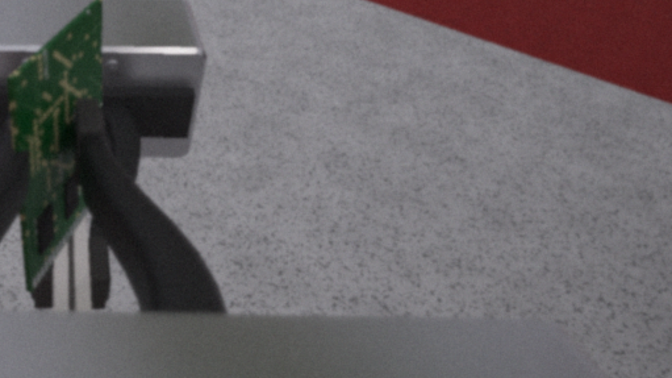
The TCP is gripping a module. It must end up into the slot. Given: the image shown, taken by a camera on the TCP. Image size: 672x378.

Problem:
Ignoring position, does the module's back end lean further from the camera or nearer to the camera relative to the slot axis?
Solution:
Nearer

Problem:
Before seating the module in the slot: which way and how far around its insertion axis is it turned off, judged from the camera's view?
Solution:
clockwise 29°

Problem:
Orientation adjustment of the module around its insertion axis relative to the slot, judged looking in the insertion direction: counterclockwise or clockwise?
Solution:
counterclockwise

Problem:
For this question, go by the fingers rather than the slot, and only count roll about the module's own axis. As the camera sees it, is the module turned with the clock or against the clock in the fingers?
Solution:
with

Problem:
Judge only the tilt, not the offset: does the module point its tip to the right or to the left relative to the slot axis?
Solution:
Right

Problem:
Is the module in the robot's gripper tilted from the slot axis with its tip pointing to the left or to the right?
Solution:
Right

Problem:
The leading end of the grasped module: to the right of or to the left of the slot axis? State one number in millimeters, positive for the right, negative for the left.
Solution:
-1.7

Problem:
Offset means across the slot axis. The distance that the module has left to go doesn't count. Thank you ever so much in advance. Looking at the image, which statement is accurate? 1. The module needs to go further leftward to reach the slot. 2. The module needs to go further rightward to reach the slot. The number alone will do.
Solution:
2

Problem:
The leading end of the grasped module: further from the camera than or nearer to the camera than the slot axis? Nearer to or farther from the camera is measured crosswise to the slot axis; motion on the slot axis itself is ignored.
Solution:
Nearer

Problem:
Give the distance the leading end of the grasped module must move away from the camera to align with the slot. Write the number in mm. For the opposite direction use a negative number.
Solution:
3.8
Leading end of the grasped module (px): [66, 239]
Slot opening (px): [71, 267]
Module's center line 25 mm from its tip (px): [64, 171]
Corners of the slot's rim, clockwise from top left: [67, 220], [73, 220], [76, 324], [68, 324]
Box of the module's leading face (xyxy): [26, 193, 100, 293]
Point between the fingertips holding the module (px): [55, 123]
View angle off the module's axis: 43 degrees
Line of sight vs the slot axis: 45 degrees
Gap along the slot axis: 14.6 mm
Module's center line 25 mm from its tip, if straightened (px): [68, 167]
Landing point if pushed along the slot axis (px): [65, 276]
